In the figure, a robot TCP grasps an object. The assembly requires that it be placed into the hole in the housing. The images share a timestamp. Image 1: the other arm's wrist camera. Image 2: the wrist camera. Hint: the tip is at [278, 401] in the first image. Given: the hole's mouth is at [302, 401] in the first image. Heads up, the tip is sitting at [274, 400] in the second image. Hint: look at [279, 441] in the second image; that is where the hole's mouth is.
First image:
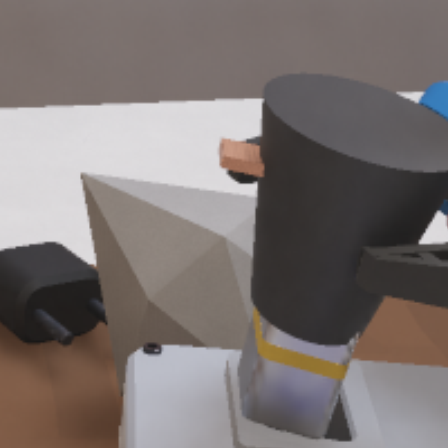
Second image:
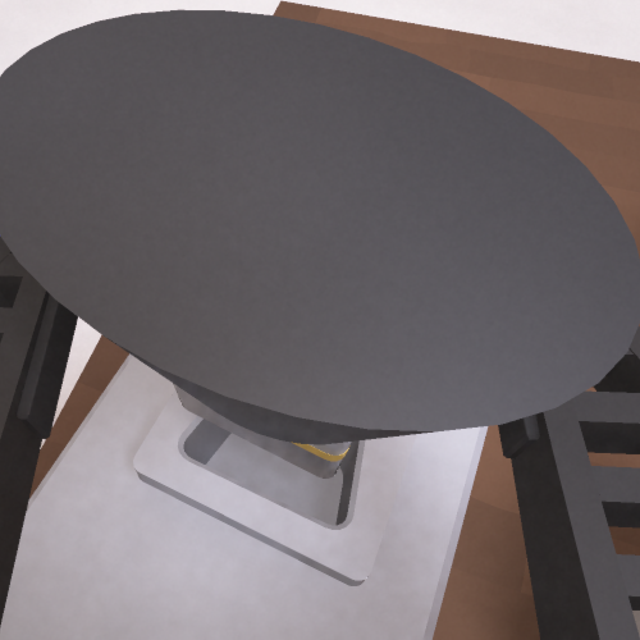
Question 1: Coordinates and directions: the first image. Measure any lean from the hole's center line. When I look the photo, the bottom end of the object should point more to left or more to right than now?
right

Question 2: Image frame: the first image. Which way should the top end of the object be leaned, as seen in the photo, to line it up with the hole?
Left

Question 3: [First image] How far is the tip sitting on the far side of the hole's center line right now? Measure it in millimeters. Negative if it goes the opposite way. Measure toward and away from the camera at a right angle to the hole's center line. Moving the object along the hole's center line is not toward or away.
-5

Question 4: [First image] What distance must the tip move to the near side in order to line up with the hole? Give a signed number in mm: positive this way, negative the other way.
-5

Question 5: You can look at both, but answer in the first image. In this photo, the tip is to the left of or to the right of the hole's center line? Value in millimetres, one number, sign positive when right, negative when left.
-5

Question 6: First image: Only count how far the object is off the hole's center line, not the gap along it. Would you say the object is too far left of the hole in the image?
Yes

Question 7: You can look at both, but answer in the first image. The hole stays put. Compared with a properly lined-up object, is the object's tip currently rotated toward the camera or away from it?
The tip is rotated 3° toward the camera.

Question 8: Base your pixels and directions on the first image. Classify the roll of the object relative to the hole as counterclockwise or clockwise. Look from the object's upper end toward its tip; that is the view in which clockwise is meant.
Clockwise

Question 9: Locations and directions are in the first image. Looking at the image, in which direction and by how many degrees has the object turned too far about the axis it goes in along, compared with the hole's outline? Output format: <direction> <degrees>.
clockwise 2
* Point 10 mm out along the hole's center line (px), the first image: [310, 358]
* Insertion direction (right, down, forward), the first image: [-0.07, 0.84, 0.54]
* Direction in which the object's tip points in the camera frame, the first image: [-0.19, 0.84, 0.51]
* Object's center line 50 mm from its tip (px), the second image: [278, 237]
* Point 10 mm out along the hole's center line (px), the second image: [282, 417]
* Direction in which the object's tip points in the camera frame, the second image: [0.02, 0.47, 0.88]
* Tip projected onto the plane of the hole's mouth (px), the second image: [273, 404]
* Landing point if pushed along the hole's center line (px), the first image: [277, 407]

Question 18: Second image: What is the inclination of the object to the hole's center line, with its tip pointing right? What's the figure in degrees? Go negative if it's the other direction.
1
